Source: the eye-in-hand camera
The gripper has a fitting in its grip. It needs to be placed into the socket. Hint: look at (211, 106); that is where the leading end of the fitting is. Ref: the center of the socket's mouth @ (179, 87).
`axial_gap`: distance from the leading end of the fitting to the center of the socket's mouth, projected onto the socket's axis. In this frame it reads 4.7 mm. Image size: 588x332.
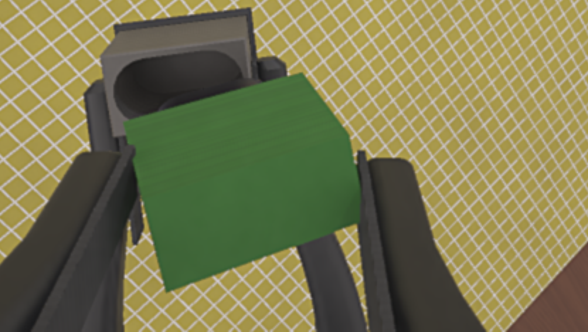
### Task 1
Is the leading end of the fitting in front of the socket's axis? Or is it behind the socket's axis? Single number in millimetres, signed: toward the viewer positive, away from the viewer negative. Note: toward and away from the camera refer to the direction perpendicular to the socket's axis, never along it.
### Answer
-0.9
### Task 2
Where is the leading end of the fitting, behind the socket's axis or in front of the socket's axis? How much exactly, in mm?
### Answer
0.9 mm behind
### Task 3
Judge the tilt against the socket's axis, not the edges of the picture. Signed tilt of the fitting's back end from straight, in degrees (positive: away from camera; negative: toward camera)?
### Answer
-9°
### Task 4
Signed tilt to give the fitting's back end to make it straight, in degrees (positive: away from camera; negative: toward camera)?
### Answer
+9°
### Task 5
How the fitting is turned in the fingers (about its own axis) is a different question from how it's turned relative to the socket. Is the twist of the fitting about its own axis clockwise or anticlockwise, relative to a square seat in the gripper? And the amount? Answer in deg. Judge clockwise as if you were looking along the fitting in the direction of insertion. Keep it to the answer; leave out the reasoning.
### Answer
14° anticlockwise
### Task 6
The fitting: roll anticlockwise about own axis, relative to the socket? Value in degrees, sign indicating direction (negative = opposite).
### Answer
5
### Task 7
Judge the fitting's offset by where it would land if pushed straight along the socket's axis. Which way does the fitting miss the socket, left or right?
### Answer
right
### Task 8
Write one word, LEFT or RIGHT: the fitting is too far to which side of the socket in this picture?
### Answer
RIGHT
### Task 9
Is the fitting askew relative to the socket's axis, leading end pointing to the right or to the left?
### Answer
Left
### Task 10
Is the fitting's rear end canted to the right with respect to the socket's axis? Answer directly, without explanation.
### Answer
Yes
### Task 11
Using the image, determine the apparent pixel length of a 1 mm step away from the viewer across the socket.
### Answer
4.5
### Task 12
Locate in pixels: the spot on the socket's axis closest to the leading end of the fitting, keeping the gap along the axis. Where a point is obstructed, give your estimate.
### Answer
(176, 95)
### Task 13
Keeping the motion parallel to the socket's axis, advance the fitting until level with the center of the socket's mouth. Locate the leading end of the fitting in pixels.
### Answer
(212, 98)
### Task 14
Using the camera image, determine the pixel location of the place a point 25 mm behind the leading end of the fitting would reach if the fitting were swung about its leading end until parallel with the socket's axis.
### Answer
(202, 163)
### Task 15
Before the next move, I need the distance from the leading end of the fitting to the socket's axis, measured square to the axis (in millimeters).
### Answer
7.4
